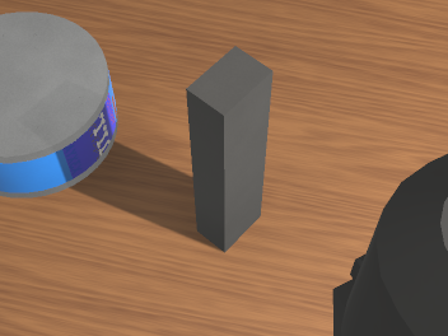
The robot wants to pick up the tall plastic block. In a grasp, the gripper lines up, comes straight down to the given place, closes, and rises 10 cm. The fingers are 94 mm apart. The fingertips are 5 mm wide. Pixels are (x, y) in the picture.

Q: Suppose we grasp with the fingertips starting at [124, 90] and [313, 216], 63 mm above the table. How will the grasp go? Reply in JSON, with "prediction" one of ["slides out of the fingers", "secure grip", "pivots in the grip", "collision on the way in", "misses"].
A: {"prediction": "secure grip"}
